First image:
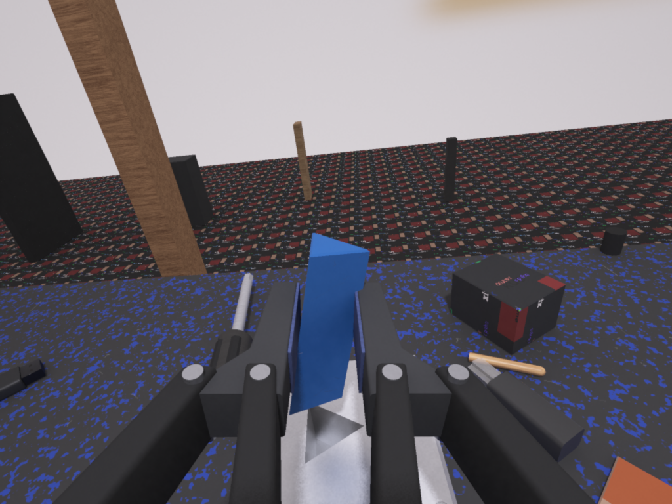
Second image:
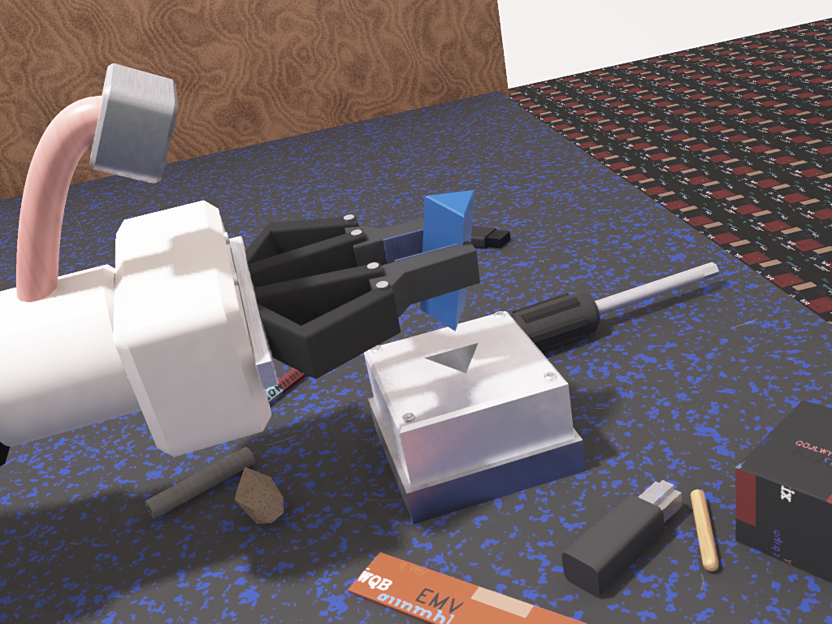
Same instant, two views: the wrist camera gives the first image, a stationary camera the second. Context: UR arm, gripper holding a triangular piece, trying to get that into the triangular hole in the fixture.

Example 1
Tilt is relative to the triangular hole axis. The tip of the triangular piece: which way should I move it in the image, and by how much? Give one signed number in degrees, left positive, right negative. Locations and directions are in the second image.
-10.7°

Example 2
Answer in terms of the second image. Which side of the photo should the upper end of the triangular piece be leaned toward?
The left.

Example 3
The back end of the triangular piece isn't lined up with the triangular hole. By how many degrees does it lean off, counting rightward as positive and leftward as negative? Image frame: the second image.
+10.7°

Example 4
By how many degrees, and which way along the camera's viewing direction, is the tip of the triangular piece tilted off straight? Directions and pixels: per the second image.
12.8° away from the camera

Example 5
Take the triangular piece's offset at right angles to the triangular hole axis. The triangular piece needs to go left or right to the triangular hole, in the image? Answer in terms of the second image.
Right

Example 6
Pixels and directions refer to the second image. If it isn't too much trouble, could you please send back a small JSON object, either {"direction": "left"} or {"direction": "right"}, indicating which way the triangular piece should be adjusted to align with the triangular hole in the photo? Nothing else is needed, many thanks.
{"direction": "right"}

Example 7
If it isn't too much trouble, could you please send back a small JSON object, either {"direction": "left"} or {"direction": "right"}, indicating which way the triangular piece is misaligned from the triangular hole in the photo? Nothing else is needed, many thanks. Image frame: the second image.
{"direction": "left"}

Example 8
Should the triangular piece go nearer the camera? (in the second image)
Yes

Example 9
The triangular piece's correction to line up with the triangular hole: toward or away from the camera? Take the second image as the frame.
Toward

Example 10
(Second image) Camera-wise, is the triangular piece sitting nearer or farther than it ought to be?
farther
